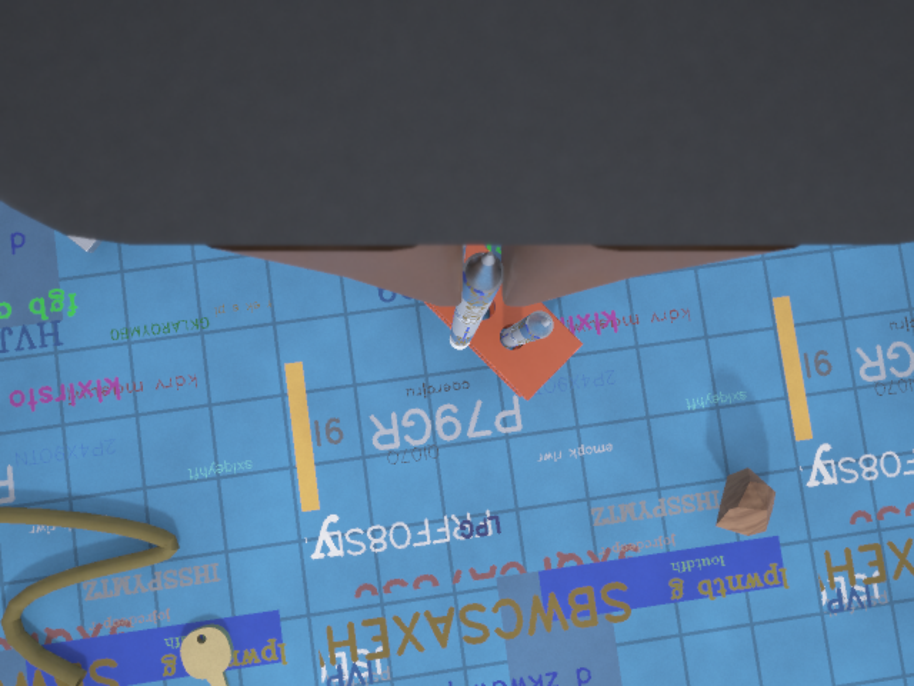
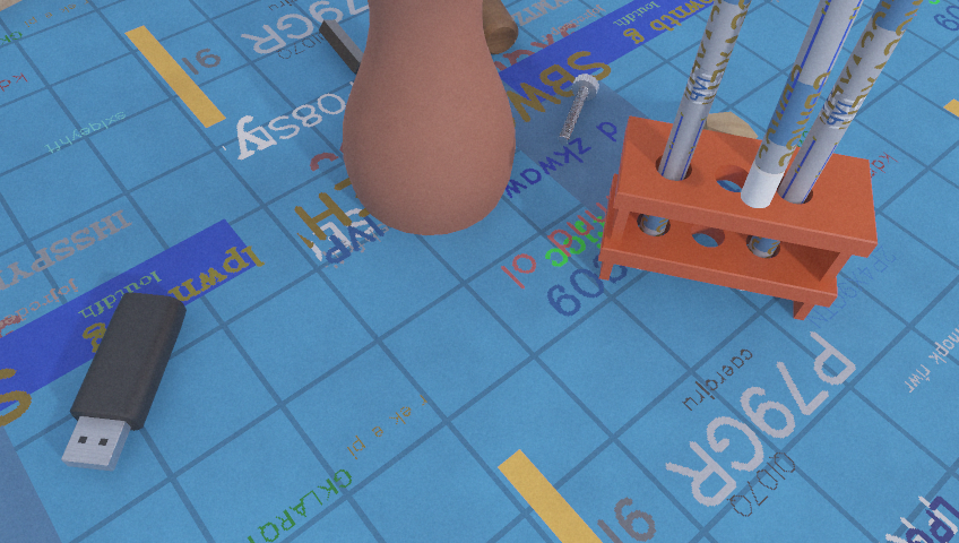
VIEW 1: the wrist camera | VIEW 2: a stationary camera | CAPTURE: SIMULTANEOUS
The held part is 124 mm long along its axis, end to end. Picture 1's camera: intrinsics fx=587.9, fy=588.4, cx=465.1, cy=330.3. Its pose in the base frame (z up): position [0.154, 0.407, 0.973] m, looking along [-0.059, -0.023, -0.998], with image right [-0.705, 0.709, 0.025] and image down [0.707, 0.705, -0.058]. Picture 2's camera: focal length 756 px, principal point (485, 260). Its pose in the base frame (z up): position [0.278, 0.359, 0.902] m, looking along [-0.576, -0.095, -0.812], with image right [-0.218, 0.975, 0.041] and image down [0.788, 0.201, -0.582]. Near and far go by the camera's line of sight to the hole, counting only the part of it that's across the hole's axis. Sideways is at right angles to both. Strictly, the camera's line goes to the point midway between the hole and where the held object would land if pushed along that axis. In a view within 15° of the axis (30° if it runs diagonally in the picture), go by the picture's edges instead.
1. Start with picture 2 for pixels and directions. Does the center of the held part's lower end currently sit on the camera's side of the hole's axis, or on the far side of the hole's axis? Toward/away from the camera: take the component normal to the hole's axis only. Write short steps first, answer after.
Leading end at (754, 200), hole at (733, 178)
Gap along the axis ≈ 9.2 mm
Pushed straight in, it lands at (742, 223)
Its miss has a component of 38.2 px towards the camera
Scale that way ≈ 2.78 px/mm
Offset = 38.2 / 2.78 = 13.7 mm
So: camera's side
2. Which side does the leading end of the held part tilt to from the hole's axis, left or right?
right
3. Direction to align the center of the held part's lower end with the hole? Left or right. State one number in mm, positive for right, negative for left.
-7.0
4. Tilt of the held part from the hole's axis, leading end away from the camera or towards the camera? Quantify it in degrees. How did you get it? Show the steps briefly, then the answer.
If it were straight, the held part would be seen about 45° from end-on
It's seen about 48° from end-on
Its back end leans 48 - 45 = 3° away from the camera, so its leading end points towards the camera
So: towards, 3 degrees
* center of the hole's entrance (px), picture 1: (482, 306)
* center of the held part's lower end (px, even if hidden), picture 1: (459, 339)
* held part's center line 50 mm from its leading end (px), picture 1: (466, 320)
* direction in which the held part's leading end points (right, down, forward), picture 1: [-0.05, 0.12, 0.99]
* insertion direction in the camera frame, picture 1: [-0.03, 0.06, 1.00]
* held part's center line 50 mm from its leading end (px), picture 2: (832, 21)
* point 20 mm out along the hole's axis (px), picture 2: (758, 123)
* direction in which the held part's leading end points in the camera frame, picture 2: [-0.03, 0.63, 0.77]
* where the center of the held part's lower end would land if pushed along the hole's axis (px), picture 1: (459, 340)
